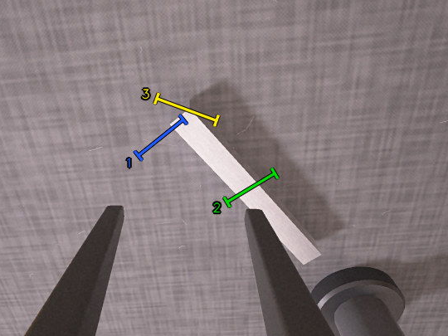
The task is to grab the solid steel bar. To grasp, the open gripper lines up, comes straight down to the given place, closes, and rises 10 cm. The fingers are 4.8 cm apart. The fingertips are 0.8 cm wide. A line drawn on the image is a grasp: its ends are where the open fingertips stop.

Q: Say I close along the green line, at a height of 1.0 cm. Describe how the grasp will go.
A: It's held firmly, and lifts cleanly.
